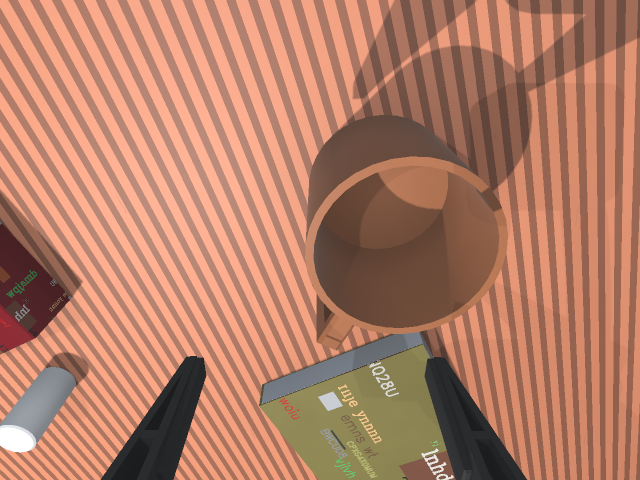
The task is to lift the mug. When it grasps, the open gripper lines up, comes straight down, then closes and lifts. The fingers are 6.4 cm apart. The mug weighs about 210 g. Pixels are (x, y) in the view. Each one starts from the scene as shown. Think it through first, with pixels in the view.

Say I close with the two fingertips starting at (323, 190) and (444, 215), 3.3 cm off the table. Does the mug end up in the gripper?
Way in: a finger hits the mug at (321, 223).
Answer: No

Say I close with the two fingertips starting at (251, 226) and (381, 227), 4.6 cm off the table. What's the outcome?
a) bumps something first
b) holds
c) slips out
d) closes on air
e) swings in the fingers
Way in: clear.
The fingers overlap it by 3.4 cm from their tips.
Width at the pads: 0.4 cm
Once gripped, the pads press on it head-on.
Weight: about 210 g
Center of mass: (382, 219), 3.7 cm horizontally from the middle of where it's gripped
The pads can hold that.
Answer: b

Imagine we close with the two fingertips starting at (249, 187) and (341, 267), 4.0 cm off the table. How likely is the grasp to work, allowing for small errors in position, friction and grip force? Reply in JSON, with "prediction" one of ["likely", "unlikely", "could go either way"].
Way in: a finger hits the mug at (347, 312).
Answer: {"prediction": "unlikely"}
